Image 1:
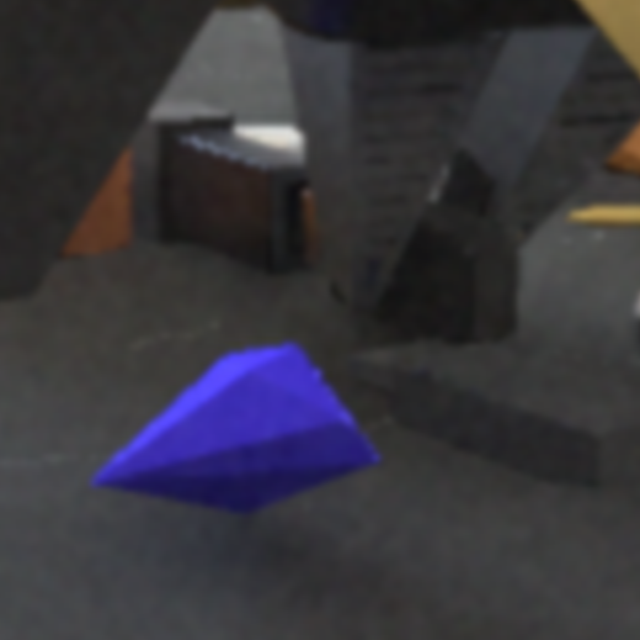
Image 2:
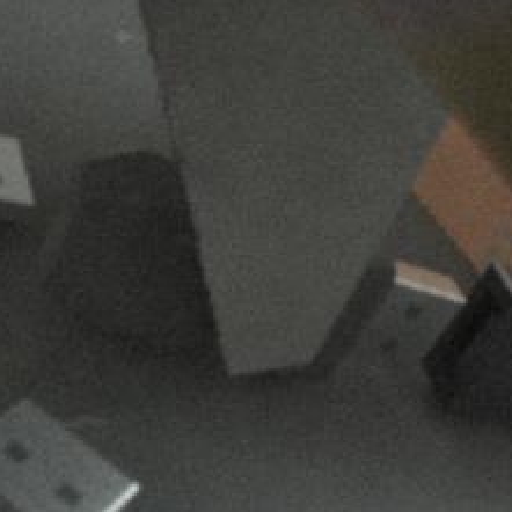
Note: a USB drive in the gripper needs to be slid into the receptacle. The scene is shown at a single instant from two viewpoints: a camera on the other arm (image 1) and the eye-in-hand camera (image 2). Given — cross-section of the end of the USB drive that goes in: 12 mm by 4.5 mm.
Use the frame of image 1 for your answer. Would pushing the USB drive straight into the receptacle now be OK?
Yes. It's lined up and straight, so push it straight in.
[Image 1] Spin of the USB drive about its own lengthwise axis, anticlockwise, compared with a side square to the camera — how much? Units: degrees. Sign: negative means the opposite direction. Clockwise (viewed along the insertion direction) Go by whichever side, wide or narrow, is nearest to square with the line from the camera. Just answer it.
+23.5
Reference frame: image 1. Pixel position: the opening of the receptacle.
(298, 219)
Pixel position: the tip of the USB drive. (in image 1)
(318, 226)
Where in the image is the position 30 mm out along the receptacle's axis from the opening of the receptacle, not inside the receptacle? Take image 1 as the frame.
(404, 259)
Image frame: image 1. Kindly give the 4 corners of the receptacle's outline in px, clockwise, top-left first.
(285, 182), (313, 179), (311, 255), (284, 258)
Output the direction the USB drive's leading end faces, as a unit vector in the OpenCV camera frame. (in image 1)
[-0.30, -0.15, 0.94]
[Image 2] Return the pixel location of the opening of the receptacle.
(469, 336)
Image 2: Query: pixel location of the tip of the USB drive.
(432, 326)
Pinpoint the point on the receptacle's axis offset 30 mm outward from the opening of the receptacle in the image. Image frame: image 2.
(257, 279)
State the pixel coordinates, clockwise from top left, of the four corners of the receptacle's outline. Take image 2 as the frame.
(489, 286), (505, 312), (449, 385), (435, 359)
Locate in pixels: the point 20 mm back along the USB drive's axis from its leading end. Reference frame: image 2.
(290, 287)
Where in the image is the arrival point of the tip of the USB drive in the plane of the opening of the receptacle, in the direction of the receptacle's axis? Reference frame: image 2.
(469, 336)
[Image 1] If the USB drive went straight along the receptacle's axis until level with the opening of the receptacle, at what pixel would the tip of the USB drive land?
(298, 218)
